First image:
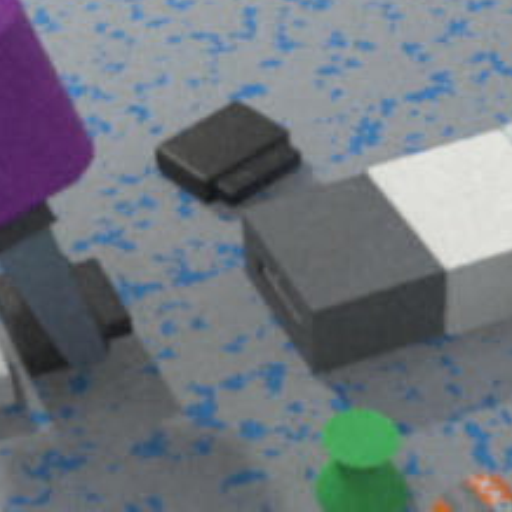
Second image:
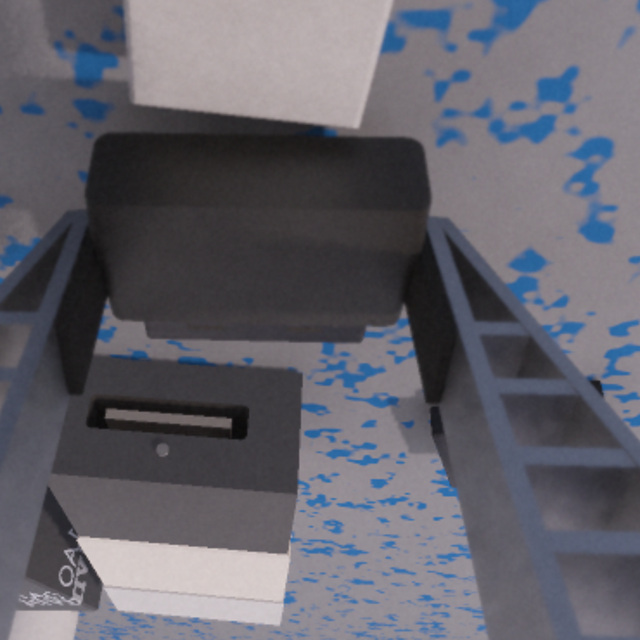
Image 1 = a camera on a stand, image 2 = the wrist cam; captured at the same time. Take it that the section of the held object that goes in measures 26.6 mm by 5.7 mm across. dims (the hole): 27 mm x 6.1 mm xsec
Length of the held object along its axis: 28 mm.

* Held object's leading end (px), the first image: (114, 294)
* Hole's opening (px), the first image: (279, 296)
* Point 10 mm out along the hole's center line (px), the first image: (242, 308)
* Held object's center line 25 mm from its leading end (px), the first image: (20, 322)
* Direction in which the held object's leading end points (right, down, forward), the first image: [0.95, -0.25, 0.18]
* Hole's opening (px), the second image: (167, 416)
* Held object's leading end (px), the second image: (255, 321)
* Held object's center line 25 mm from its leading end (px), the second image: (257, 191)
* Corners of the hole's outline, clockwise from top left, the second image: (92, 393), (249, 405), (246, 440), (84, 427)
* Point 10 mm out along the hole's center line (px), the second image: (162, 390)
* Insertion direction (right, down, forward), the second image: [0.00, 0.59, 0.80]
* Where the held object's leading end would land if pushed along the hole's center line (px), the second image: (252, 441)
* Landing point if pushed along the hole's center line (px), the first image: (254, 251)

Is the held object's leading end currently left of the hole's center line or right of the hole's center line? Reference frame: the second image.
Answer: Right

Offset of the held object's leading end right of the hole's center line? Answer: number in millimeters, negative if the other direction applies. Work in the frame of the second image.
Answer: +13.6

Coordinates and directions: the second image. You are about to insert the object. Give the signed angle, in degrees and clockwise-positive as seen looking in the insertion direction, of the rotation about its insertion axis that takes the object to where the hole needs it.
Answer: +3°

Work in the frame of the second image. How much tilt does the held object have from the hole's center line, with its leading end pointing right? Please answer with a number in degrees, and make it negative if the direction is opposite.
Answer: 0

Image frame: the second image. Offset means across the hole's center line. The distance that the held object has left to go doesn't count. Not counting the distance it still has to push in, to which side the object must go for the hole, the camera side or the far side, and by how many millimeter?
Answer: To the far side, 5.9 mm.

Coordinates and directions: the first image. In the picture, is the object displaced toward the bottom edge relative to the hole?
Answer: No

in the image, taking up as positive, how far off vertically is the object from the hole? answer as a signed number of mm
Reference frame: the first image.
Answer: +12.4 mm
